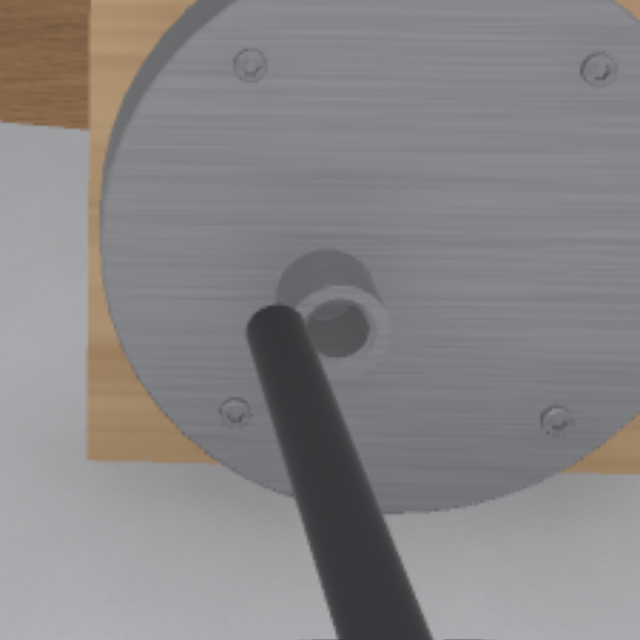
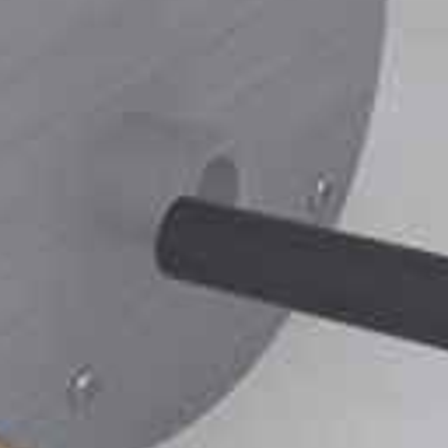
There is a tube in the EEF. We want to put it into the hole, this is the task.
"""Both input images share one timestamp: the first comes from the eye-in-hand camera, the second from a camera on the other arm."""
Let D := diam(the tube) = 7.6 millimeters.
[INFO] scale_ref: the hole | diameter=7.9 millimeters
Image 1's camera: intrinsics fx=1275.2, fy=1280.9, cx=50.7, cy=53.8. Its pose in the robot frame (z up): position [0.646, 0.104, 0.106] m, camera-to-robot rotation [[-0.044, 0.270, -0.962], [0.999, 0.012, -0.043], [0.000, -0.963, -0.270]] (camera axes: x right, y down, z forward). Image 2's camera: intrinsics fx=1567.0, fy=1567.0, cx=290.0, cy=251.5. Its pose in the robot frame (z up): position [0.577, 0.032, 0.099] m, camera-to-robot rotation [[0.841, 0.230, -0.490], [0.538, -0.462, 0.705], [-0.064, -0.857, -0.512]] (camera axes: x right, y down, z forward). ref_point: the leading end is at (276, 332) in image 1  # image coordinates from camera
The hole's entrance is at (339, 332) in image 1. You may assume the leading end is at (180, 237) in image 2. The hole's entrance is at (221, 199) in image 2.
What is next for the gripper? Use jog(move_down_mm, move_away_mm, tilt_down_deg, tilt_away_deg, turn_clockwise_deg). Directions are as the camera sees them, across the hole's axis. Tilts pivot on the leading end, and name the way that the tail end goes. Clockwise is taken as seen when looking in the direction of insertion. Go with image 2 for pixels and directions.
jog(-4.3, 6.8, 1, -2, 0)
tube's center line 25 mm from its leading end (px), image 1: (315, 444)
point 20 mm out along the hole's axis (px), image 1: (370, 419)
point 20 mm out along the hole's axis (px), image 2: (408, 248)
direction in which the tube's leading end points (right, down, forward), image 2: [-0.86, -0.21, 0.46]
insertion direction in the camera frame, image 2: [-0.84, -0.23, 0.49]
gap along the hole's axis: 1.1 mm
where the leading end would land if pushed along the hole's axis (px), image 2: (170, 234)
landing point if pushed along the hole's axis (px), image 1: (275, 328)
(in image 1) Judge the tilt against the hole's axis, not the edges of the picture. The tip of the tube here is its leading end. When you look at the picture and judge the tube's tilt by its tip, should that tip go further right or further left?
The tip should go further right.
